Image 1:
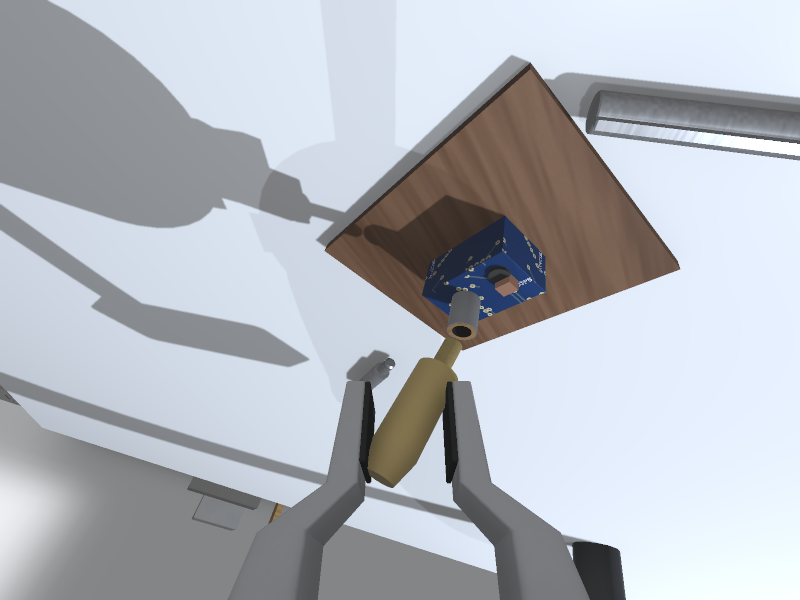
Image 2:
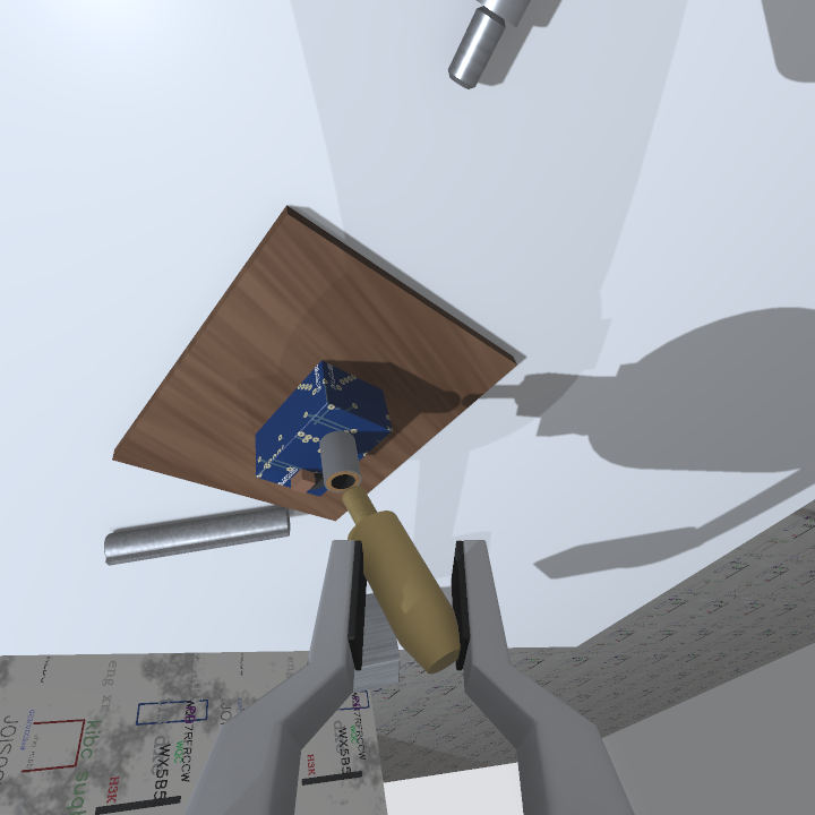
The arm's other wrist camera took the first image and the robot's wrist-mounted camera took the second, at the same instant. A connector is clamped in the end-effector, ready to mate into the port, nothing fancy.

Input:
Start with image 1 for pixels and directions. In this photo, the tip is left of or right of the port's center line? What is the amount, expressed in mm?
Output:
left, 1.6 mm

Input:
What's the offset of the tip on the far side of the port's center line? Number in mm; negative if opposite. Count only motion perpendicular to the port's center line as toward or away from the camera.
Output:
0.5
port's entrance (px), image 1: (461, 331)
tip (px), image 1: (454, 341)
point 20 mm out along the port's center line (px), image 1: (452, 394)
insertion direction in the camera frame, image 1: [0.20, -0.76, 0.62]
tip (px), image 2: (351, 491)
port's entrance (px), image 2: (343, 481)
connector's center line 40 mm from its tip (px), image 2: (441, 653)
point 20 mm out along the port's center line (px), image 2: (354, 559)
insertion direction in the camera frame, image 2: [-0.20, -0.71, 0.67]
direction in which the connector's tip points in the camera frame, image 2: [-0.48, -0.64, 0.60]
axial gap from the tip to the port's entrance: 3.6 mm
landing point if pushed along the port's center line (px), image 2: (349, 479)
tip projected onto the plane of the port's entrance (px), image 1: (456, 331)

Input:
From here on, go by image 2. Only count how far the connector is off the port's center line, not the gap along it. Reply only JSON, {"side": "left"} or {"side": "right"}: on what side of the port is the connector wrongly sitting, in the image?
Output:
{"side": "right"}

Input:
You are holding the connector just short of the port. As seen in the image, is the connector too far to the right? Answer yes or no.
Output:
Yes
